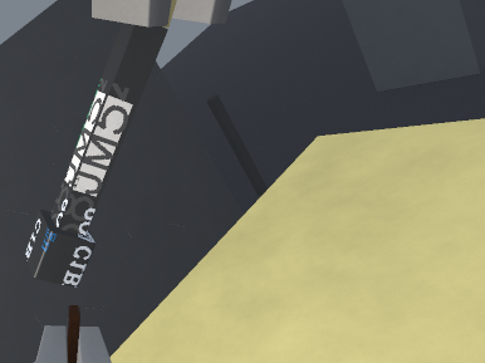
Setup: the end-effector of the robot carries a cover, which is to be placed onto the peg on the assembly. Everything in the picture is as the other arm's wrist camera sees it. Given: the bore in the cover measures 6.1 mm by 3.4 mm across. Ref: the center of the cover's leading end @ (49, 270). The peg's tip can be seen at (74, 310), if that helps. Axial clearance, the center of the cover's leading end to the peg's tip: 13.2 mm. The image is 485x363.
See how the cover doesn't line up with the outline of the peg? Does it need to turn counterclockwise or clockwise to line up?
clockwise
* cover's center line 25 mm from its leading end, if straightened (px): (54, 167)
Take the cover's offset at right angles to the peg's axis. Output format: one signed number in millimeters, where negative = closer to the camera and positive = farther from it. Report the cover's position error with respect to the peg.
-2.3
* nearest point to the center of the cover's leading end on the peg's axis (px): (78, 266)
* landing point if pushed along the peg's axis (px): (48, 314)
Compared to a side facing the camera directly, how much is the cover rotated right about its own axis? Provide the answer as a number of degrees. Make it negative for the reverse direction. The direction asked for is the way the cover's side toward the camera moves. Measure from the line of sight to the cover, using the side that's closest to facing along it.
20
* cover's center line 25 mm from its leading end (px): (89, 168)
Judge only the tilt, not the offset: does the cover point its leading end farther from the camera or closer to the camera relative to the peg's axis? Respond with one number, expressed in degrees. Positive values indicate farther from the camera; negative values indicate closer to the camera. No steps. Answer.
-12
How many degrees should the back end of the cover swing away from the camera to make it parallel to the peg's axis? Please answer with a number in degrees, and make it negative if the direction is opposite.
-12
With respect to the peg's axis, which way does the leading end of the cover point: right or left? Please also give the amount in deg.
17° left
